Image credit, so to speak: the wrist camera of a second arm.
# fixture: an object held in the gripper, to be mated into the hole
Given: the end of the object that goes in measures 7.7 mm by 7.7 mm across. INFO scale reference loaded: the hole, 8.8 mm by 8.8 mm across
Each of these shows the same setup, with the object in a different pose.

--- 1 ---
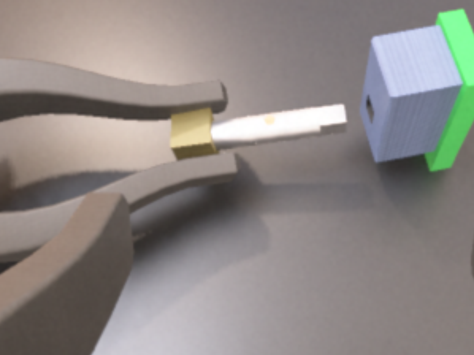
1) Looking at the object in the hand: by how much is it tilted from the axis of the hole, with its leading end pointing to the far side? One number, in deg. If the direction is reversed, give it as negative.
-8
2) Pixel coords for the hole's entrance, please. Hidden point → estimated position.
(369, 109)
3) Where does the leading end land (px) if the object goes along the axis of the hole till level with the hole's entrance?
(371, 113)
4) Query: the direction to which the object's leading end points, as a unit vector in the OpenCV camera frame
[0.99, -0.13, -0.06]
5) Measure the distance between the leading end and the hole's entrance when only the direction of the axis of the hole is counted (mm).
9.6 mm

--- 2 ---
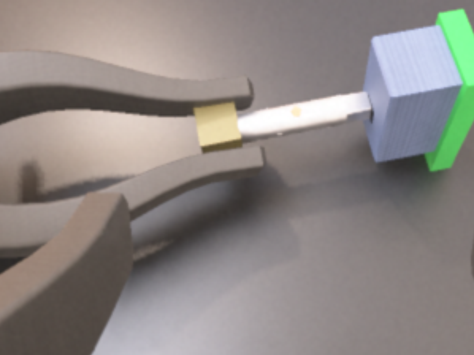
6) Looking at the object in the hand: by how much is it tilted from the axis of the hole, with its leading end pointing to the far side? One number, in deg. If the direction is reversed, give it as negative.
0
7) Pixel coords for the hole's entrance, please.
(369, 109)
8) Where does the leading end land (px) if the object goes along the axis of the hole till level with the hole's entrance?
(368, 105)
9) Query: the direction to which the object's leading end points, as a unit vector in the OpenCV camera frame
[0.98, -0.19, 0.08]
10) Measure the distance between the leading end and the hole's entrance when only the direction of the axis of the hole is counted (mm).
0.1 mm

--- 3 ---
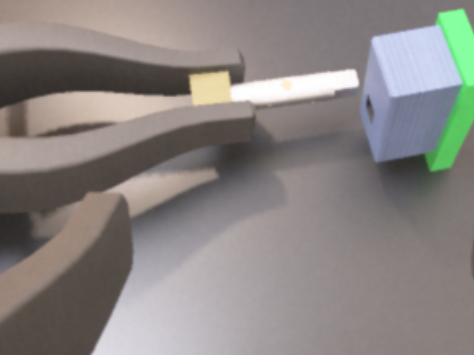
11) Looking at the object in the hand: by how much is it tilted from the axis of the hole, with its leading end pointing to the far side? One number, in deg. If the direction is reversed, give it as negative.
0
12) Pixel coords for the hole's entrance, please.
(369, 109)
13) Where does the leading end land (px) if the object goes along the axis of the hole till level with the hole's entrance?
(356, 82)
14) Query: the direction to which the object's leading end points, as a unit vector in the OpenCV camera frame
[0.99, -0.14, 0.08]
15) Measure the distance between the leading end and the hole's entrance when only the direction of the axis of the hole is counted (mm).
0.4 mm

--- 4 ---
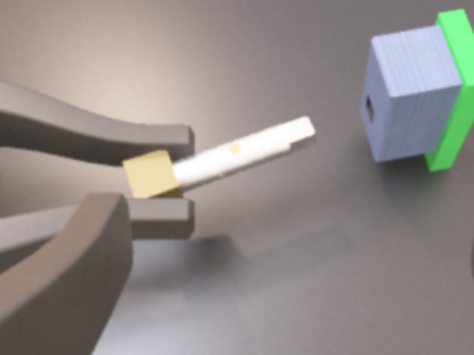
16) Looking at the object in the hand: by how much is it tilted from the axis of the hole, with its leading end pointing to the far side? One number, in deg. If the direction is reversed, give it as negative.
5
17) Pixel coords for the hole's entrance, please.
(369, 109)
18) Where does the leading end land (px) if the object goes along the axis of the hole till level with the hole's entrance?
(379, 117)
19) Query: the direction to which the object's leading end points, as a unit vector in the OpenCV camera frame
[0.93, -0.34, 0.15]
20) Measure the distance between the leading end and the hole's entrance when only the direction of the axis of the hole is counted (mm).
24.0 mm

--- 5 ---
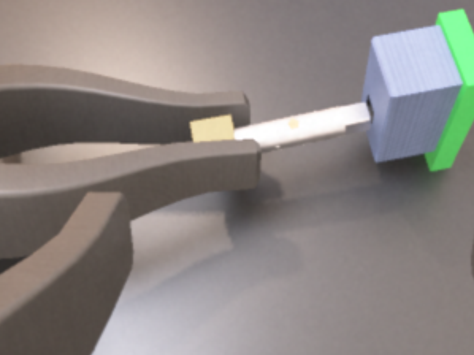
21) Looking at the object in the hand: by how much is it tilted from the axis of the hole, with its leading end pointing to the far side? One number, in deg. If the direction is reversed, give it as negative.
-2
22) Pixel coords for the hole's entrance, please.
(369, 109)
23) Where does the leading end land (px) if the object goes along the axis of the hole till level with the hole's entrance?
(372, 115)
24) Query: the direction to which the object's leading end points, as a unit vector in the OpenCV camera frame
[0.98, -0.21, 0.04]
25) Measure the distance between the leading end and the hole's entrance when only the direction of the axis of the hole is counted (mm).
1.9 mm
